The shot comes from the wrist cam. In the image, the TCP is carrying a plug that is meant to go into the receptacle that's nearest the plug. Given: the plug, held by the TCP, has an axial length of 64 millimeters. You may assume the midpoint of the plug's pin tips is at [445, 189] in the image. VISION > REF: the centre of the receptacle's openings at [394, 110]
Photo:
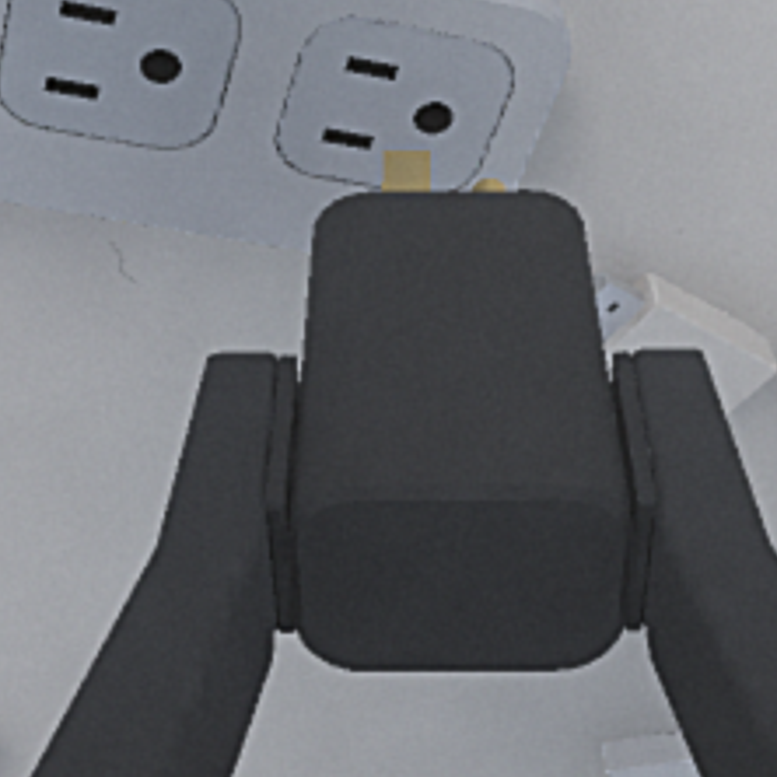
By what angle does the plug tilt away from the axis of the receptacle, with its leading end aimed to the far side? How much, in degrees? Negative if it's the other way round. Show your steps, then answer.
If it were straight, the plug would be seen about 40° from end-on
It's seen about 38° from end-on
Its tail end leans 40 - 38 = 2° to the near side, so its leading end points to the far side
Final answer: 2
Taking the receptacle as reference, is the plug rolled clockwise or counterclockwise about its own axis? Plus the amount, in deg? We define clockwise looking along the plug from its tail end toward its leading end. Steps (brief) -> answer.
Across its leading end, its midline runs from [384, 190] to [505, 189]
Matched to the receptacle, that would run from [387, 176] to [502, 203]
So it's rolled about 18° counterclockwise
Final answer: 18° counterclockwise
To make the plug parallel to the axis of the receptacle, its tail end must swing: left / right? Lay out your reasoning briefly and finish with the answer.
Leading end at [445, 189]
50 mm back along its center line: [456, 480]
If it were straight, that would be at [496, 488]
The difference has a component of 38.5 px left
At about 9.33 px/mm, that's 38.5 / 9.33 = 4.1 mm
Its tail end leans asin(4.1 / 50) = 5° that way, so its leading end points right
Final answer: right
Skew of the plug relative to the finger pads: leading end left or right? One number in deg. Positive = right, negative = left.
0
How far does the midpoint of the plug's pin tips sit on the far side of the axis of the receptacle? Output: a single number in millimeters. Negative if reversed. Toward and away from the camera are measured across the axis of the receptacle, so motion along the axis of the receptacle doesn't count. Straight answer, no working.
4.3
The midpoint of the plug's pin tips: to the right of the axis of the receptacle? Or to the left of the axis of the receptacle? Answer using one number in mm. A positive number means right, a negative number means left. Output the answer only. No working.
5.3
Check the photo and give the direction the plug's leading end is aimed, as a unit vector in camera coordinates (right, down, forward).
[0.01, -0.54, 0.84]
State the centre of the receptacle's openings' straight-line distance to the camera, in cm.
20.6 cm
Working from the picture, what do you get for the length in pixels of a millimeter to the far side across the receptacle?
5.6
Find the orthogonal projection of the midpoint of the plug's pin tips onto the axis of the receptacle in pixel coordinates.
[402, 171]
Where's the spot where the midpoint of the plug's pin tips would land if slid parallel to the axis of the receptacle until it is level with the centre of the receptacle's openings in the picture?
[434, 128]
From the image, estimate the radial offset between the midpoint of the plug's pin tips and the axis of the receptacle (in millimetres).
6.8
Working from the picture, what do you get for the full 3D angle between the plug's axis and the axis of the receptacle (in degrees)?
5
